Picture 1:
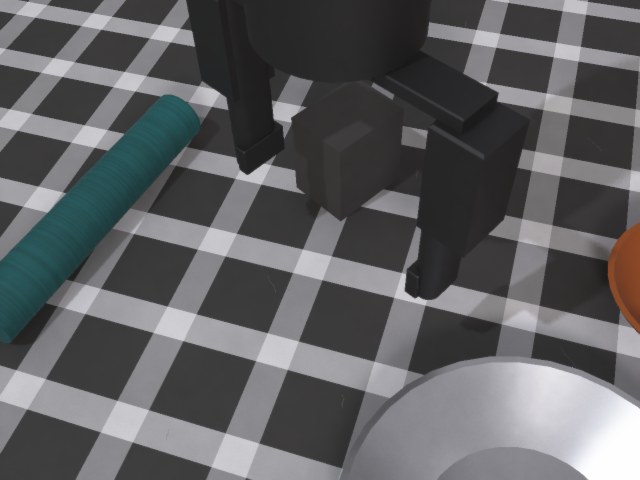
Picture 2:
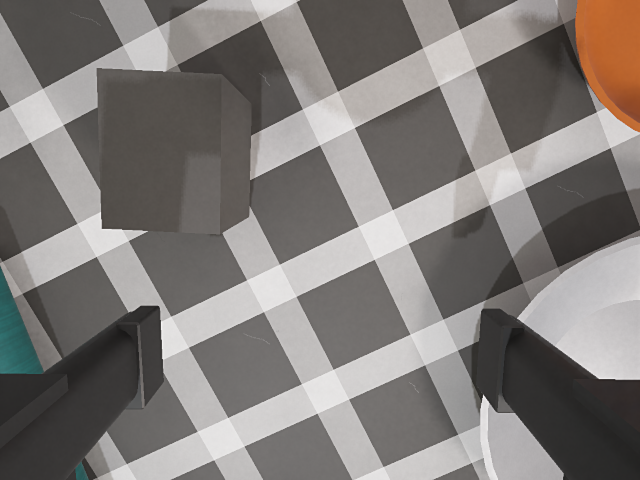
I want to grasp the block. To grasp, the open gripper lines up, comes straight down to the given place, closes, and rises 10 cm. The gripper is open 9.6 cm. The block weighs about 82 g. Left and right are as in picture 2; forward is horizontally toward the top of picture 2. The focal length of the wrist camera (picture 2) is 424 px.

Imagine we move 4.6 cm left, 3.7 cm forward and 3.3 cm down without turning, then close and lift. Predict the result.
It's held firmly, and lifts cleanly.

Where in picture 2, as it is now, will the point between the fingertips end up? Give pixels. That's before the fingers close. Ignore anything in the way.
(195, 214)

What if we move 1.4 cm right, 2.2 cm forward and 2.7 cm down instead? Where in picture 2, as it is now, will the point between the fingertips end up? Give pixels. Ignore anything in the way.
(360, 258)

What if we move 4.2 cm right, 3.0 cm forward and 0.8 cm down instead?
(455, 244)

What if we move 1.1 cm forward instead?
(320, 310)

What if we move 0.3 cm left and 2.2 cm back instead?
(309, 414)
